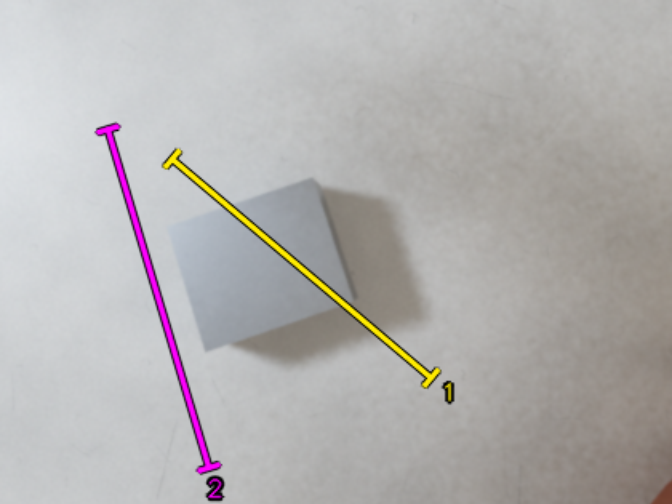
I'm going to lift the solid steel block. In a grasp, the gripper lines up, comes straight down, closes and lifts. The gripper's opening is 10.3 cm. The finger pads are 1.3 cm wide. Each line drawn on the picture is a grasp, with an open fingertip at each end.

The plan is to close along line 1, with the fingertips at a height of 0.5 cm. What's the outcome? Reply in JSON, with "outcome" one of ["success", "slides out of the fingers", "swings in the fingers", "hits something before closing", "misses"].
{"outcome": "success"}
